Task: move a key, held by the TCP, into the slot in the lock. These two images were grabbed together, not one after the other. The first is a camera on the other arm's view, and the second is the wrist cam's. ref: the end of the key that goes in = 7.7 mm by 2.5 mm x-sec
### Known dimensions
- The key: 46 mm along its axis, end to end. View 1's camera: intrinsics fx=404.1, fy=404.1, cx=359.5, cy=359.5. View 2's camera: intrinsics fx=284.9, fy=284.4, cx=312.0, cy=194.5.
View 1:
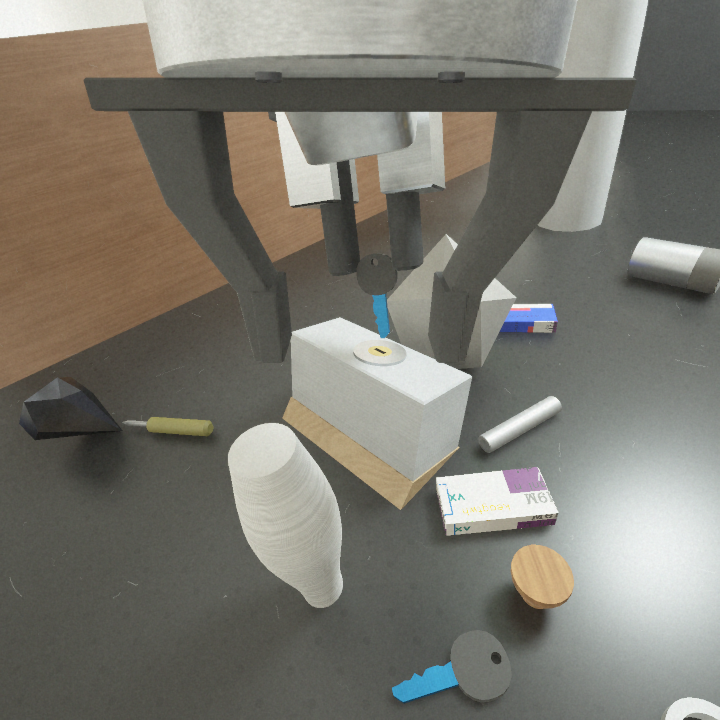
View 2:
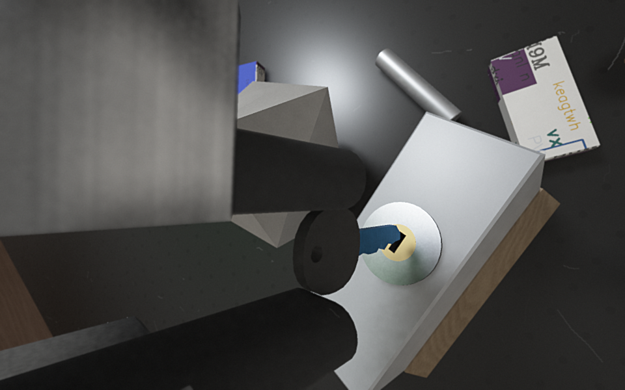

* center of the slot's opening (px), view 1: (379, 351)
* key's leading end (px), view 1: (383, 338)
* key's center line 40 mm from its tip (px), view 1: (375, 264)
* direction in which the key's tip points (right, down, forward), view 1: [0.11, 0.95, 0.30]
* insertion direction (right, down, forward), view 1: [-0.05, 0.89, 0.46]
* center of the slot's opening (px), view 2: (397, 242)
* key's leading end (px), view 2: (396, 235)
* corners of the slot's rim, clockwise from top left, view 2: (400, 231), (406, 235), (394, 253), (388, 248)
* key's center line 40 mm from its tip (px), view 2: (315, 251)
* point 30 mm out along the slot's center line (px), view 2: (360, 234)
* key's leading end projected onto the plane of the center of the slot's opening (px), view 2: (406, 238)
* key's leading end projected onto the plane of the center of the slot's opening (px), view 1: (381, 353)

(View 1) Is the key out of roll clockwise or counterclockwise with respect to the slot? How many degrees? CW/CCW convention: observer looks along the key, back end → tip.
counterclockwise, 26°

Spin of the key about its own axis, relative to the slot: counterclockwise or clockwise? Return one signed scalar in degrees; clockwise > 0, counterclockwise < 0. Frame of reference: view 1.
-26

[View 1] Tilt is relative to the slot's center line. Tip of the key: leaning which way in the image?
Right

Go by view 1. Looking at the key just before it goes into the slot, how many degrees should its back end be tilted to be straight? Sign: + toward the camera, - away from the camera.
+9°

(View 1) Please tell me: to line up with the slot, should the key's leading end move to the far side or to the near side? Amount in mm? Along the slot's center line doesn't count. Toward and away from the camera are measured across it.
far side, 3.6 mm

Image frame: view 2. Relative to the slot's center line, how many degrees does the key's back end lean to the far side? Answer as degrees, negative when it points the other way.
6

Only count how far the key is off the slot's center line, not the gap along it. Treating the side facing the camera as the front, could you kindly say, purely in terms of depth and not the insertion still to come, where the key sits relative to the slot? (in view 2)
In front of it

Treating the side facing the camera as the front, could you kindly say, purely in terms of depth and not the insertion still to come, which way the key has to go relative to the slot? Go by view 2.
Toward the back
